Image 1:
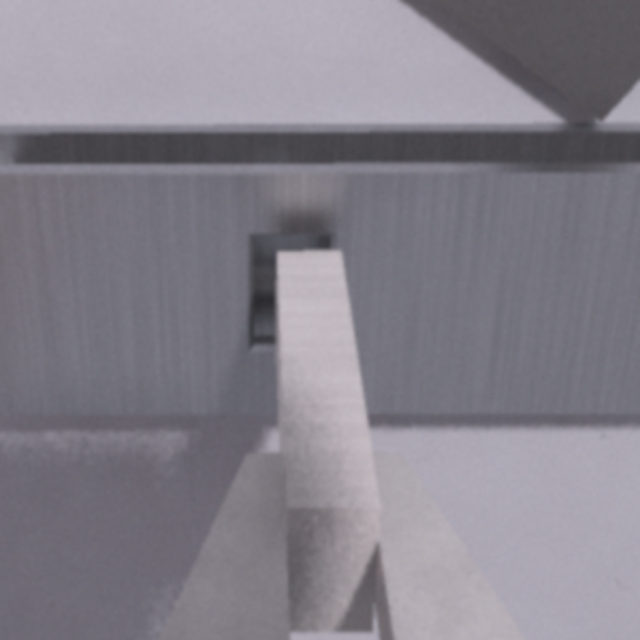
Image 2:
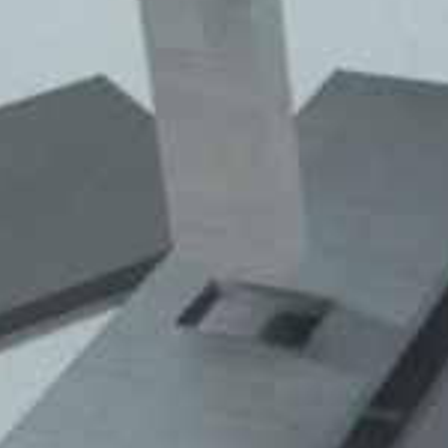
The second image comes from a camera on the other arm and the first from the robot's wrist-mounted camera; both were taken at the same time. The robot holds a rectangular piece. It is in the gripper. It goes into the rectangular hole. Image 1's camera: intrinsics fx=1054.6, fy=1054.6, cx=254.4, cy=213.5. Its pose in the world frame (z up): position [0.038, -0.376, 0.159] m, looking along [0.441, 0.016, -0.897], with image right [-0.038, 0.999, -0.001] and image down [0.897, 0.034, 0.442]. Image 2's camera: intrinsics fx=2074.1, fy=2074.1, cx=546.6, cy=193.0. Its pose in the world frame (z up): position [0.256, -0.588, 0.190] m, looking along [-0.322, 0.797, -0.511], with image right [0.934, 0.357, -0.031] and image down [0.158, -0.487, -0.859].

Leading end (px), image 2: (242, 262)
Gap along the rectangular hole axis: 6.8 mm
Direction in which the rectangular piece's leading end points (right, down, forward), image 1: [0.00, -0.44, 0.90]

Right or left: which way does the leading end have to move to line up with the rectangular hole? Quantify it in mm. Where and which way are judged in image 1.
Left, 2.3 mm

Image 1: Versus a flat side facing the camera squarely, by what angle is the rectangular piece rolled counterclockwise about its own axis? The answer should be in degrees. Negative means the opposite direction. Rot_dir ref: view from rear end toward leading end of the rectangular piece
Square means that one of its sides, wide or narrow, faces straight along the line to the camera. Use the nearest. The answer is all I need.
-5

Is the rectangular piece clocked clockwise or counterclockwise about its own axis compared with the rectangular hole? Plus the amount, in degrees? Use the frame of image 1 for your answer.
0°
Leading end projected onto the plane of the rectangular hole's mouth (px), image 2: (247, 300)
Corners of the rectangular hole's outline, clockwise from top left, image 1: (253, 238), (331, 238), (327, 347), (254, 347)
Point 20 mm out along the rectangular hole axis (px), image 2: (243, 195)

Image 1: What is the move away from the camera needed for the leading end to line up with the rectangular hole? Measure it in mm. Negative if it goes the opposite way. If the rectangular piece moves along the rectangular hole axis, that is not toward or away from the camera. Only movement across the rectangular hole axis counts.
2.5
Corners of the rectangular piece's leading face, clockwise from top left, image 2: (205, 237), (308, 254), (282, 287), (176, 269)
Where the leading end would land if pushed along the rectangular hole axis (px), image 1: (306, 279)
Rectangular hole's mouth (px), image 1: (291, 294)
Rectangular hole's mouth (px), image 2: (257, 311)
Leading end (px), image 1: (308, 302)
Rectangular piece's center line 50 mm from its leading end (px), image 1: (329, 551)
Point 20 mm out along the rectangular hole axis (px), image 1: (296, 369)

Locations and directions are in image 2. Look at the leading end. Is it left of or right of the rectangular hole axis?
Left

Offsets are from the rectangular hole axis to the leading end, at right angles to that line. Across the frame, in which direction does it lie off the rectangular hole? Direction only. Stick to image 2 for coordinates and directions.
left
